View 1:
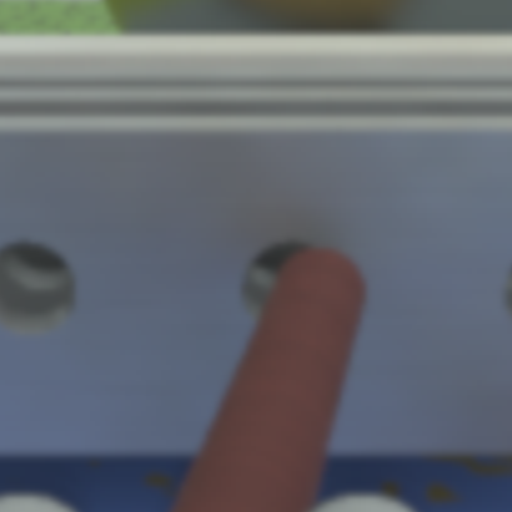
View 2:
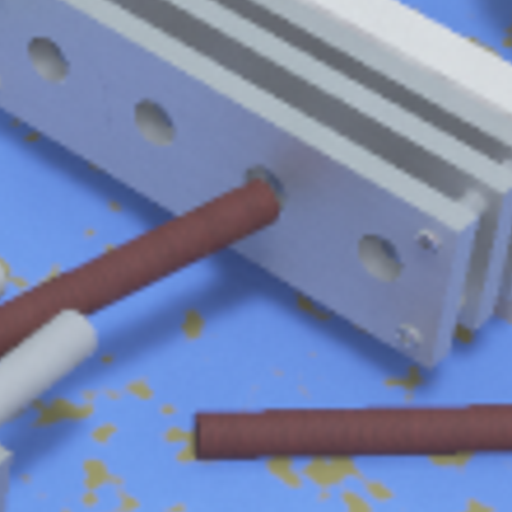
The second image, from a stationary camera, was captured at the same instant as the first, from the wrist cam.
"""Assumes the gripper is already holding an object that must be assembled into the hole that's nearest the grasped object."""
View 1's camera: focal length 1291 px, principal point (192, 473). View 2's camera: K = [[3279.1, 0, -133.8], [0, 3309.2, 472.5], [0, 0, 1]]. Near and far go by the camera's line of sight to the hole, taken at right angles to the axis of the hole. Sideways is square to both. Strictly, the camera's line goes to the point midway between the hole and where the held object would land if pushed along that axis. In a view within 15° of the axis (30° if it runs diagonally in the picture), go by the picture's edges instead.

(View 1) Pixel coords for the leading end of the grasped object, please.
(320, 292)
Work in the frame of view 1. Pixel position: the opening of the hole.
(290, 289)
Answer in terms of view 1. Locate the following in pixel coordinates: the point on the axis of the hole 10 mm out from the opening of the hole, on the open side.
(297, 323)
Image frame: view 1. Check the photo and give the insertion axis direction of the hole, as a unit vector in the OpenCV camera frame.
[0.00, -0.46, 0.89]
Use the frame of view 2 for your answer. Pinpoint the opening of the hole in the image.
(264, 189)
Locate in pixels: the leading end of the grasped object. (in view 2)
(263, 201)
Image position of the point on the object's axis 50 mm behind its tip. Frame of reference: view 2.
(58, 303)
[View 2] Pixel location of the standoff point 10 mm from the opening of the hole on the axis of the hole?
(232, 214)
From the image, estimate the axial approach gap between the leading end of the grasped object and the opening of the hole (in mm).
4 mm
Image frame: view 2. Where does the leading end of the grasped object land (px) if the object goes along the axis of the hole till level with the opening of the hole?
(276, 191)
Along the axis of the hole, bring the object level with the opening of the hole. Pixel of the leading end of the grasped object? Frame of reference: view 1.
(317, 278)
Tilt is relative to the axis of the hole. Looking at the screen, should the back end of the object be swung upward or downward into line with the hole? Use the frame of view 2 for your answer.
downward
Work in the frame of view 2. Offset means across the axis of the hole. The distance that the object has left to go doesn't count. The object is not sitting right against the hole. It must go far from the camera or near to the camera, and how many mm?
Far from the camera, by 2 mm.
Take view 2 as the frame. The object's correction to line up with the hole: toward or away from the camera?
Away
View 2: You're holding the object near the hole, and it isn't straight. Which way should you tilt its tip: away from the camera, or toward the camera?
away
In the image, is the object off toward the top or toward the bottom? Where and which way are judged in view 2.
Bottom
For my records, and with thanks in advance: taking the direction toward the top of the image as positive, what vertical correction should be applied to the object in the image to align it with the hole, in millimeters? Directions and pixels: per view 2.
+2 mm
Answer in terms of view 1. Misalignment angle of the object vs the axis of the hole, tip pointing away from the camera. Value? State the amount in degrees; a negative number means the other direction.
3.1
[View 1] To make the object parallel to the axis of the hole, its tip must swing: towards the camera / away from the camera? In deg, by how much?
towards, 3.1 degrees
